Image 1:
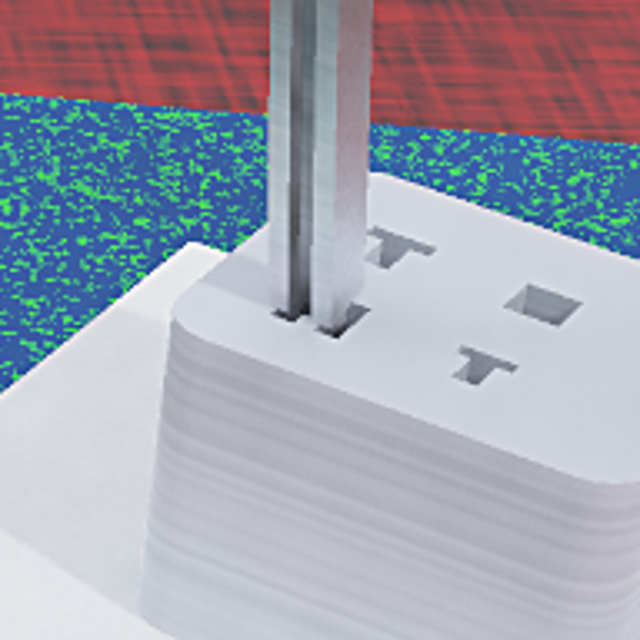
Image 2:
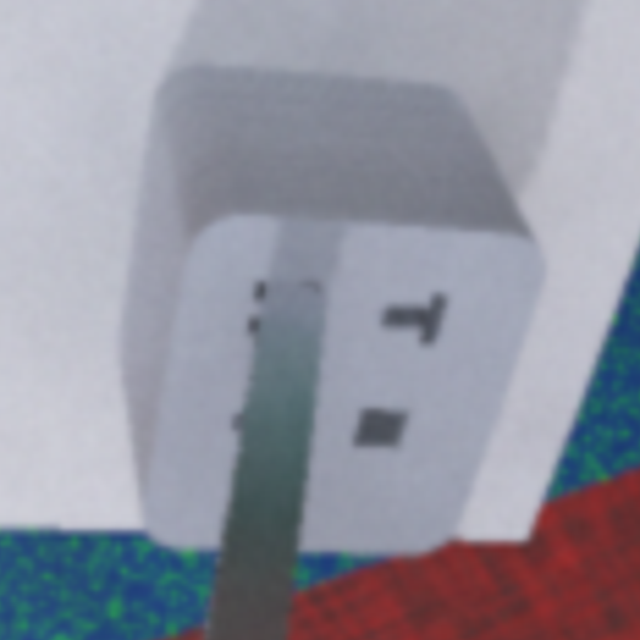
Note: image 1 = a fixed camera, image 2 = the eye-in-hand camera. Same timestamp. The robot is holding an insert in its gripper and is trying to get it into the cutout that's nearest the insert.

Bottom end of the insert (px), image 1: [316, 297]
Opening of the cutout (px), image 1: [320, 311]
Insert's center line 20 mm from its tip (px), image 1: [318, 149]
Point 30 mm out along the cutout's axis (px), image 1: [358, 49]
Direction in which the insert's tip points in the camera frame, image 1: [0.01, 0.75, 0.66]
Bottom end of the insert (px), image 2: [292, 309]
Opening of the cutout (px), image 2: [283, 310]
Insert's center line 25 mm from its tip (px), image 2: [273, 446]
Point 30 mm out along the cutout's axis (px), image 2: [331, 484]
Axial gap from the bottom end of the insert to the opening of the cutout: 0.11 cm
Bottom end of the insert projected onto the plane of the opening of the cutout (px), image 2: [290, 303]
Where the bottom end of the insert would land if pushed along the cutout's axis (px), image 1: [314, 305]

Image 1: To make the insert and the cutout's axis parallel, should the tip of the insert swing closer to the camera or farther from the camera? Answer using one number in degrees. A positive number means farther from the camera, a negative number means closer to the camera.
-14

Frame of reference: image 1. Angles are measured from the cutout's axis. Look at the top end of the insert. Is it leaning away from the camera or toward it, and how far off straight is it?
Toward the camera, 14 degrees

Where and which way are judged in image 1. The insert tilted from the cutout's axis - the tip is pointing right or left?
Right

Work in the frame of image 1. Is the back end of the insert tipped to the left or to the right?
left

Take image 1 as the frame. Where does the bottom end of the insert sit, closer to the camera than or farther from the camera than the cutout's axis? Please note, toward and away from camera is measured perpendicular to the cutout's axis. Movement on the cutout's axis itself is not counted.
Farther
